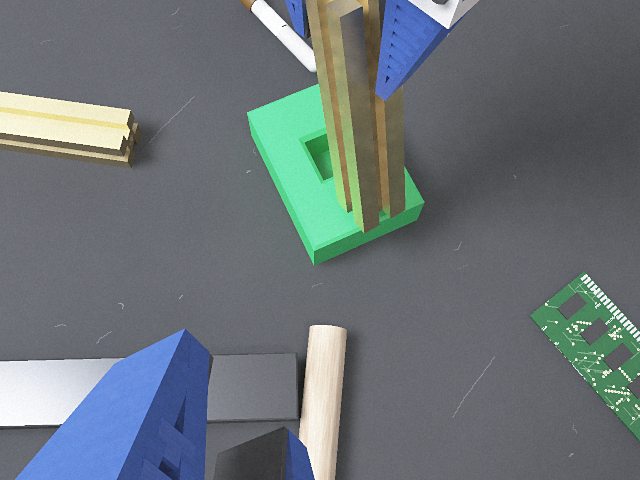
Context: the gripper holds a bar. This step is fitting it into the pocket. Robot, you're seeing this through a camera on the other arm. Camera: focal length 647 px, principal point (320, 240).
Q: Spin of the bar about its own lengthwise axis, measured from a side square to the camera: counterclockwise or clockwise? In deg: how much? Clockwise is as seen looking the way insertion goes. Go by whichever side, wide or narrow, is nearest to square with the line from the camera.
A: 29.7 deg counterclockwise
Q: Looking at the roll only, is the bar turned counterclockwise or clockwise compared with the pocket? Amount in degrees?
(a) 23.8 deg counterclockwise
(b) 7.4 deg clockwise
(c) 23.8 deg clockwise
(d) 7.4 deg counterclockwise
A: d
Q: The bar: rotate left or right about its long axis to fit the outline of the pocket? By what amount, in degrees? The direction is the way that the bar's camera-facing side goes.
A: 7.4 deg left
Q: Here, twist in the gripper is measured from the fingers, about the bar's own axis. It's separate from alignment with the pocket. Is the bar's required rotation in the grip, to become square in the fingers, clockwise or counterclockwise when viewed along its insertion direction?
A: Counterclockwise
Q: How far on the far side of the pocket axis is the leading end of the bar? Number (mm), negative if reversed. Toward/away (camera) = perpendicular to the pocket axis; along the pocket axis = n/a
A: -27.0
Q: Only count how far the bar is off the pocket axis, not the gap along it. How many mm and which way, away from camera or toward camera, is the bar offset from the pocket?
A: 27.0 mm toward the camera.
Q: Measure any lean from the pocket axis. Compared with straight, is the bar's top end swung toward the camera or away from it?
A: The top end is swung away from the camera.
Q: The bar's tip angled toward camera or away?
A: toward
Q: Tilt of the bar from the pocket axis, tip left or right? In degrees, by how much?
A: 9.4 deg right
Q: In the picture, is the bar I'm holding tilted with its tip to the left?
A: No
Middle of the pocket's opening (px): (334, 150)
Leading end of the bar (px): (371, 205)
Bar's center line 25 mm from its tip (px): (367, 166)
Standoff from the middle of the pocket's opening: 8.6 mm
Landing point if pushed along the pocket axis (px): (369, 213)
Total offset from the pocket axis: 32.7 mm
